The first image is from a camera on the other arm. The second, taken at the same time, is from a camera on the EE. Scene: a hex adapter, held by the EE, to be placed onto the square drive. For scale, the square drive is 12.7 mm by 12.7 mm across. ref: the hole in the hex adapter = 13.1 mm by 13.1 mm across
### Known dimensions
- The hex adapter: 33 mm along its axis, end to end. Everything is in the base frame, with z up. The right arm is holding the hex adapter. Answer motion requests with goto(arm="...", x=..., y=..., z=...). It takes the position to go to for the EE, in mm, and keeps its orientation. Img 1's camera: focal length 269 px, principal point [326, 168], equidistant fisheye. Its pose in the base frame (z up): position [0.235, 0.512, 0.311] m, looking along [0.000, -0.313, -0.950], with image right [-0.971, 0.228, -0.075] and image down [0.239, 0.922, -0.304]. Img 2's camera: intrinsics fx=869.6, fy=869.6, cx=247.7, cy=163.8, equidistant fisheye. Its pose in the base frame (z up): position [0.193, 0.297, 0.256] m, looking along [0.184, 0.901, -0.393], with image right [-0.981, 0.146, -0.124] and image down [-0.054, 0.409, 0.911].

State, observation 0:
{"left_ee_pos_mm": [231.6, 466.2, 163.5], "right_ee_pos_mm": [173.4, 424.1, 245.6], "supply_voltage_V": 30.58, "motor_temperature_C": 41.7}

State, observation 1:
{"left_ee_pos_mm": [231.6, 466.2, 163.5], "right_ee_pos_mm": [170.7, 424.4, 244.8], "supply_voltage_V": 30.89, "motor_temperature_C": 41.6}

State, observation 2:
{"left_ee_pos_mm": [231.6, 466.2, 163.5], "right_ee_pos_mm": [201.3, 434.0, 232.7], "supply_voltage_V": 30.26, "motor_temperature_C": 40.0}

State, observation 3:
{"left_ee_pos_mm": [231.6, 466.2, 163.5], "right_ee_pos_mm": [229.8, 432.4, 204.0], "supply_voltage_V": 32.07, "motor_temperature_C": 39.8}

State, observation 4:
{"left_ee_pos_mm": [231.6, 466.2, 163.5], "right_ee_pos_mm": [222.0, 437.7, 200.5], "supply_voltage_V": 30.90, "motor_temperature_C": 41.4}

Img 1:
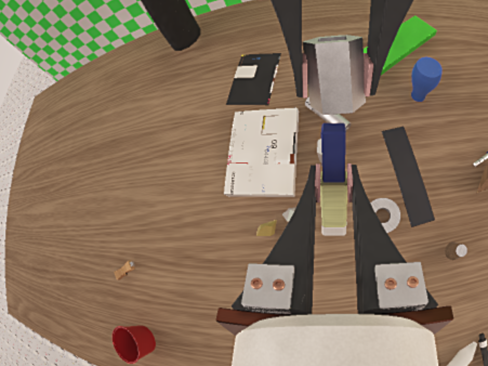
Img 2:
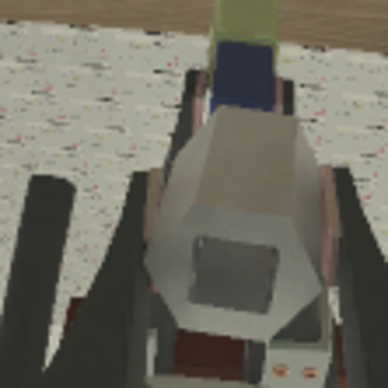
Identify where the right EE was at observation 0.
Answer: [173.4, 424.1, 245.6]

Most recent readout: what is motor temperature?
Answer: 41.4 C

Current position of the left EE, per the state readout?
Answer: [231.6, 466.2, 163.5]
